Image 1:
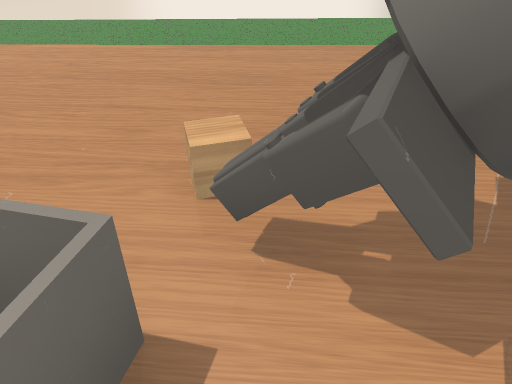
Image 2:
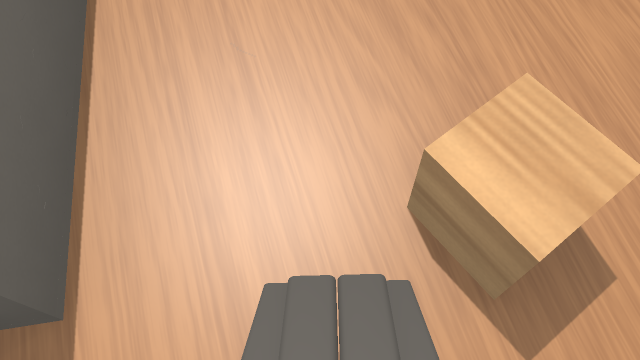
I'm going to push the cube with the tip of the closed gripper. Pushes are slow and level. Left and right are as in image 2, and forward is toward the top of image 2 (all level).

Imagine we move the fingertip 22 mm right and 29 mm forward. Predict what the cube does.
It slides, and turns clockwise by about 30° (seen from above).
